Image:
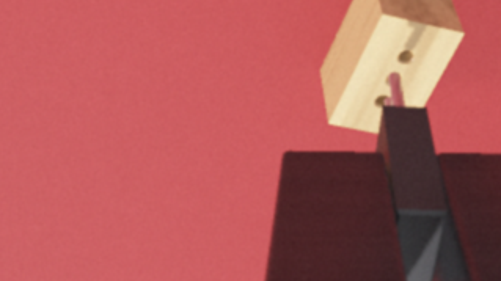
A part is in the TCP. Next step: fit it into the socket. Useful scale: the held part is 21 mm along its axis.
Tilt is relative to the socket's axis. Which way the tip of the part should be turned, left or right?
It should be turned to the left.
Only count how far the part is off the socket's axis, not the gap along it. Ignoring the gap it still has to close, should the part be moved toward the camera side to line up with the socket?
No
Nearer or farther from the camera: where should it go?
farther
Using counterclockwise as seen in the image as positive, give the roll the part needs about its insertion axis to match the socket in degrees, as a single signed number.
-16
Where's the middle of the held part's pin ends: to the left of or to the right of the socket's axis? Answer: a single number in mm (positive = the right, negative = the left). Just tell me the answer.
-1.0
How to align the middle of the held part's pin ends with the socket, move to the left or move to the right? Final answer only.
right
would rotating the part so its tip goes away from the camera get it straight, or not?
no
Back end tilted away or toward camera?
toward
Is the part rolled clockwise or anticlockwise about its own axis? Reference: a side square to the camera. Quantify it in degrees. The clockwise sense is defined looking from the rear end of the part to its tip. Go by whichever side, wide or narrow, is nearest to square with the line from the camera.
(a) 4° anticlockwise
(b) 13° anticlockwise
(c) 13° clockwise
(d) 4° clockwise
c
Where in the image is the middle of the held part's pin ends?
[390, 101]
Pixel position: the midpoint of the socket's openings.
[394, 79]
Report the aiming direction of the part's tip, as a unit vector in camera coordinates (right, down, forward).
[0.00, -0.54, 0.84]
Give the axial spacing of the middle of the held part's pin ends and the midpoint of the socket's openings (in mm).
5.4
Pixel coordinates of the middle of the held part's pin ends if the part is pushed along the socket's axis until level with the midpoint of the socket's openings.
[382, 68]
